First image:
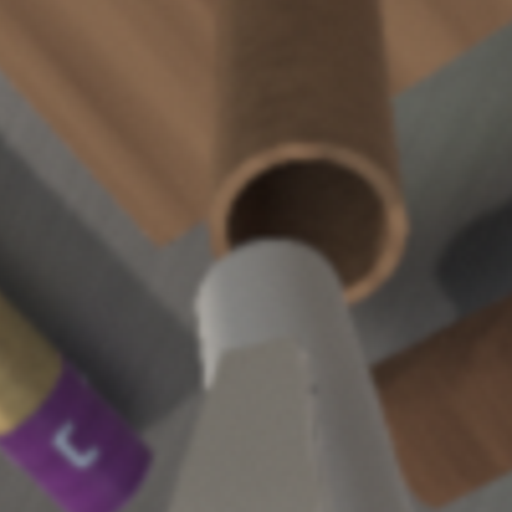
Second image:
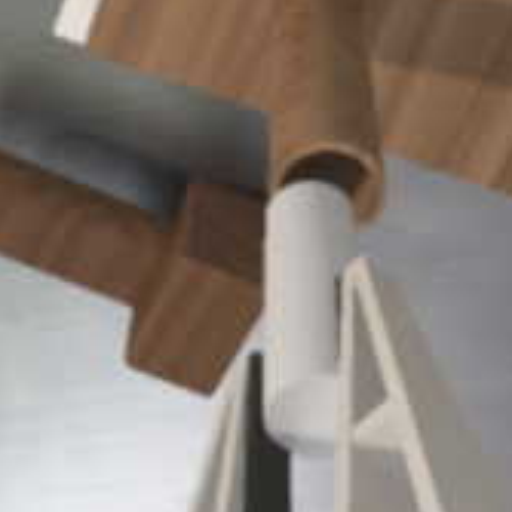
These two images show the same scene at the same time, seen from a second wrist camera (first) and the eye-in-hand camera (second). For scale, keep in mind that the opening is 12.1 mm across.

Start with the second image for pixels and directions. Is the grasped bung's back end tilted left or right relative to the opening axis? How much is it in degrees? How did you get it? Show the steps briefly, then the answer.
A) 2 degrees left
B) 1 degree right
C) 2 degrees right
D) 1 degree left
Tip at [309, 215]
20 mm back along its center line: [318, 342]
If it were straight, that would be at [312, 323]
The difference has a component of 5.2 px right
At about 9.58 px/mm, that's 5.2 / 9.58 = 0.5 mm
Its back end leans asin(0.5 / 20) = 1° that way, so its tip points left
=> B
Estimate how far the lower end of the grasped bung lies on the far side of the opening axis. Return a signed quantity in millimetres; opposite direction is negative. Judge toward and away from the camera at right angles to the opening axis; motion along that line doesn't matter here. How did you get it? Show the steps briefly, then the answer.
The second image: tip at [309, 215], opening at [327, 192]
The first image: tip at [269, 300], opening at [307, 229]
Let g be the gap along the axis, d the offset away from the second image's camera, and s the offset to the right in the second image
s ≈ -2.3 mm
In the second image it looks 2.5 mm out along the axis: 0.54 g + 0.84 d + 0.01 s = 2.5
In the first image it looks -2.9 mm across the axis (right is positive): 0.85 d + 0.53 s = -2.9
Solving: g = 7.7 mm, d = -2.0 mm
=> -2.0
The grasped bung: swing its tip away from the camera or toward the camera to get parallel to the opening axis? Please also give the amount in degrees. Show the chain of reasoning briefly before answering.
If it were straight, the grasped bung would be seen about 34° from end-on
It's seen about 41° from end-on
Its back end leans 41 - 34 = 7° away from the camera, so its tip points toward the camera
=> Away, 7 degrees
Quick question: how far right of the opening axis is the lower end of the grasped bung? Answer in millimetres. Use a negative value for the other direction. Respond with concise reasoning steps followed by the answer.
Tip at [309, 215], opening at [327, 192]
Gap along the axis ≈ 7.8 mm
Pushed straight in, it lands at [308, 179]
Its miss has a component of 18.5 px left
Scale that way ≈ 8.13 px/mm
Offset = 18.5 / 8.13 = 2.3 mm
=> -2.3
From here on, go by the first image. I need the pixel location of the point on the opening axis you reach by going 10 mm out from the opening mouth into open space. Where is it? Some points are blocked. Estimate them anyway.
[310, 306]
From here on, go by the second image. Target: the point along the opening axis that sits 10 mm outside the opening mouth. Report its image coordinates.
[330, 239]
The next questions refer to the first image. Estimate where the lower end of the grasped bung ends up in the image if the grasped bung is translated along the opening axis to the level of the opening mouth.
[268, 240]
